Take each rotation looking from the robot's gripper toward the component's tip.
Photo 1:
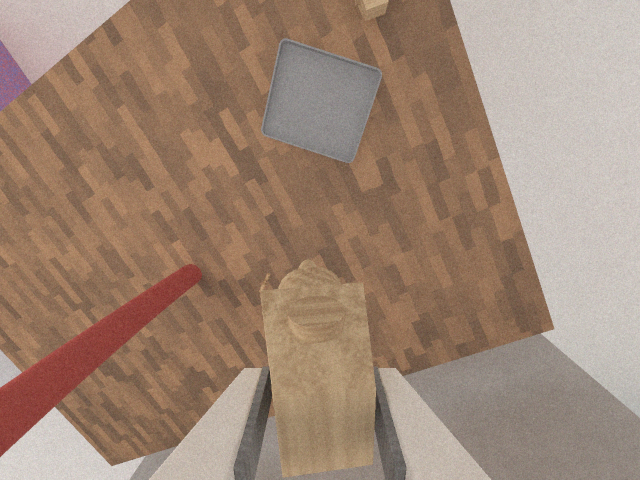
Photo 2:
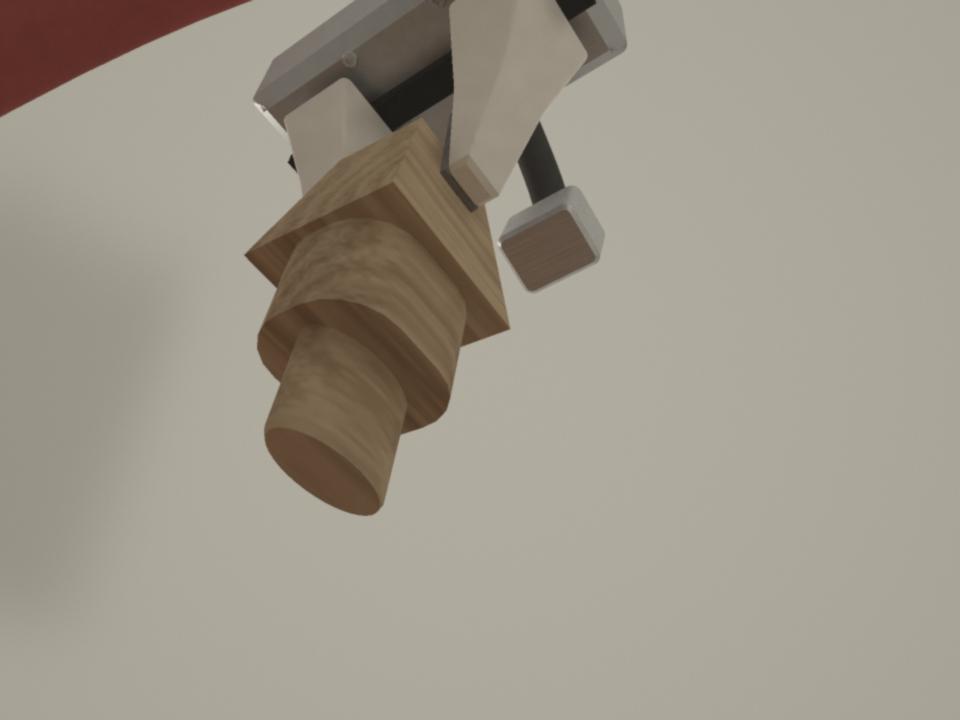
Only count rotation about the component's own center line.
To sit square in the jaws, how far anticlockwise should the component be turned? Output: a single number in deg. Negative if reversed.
-2.0
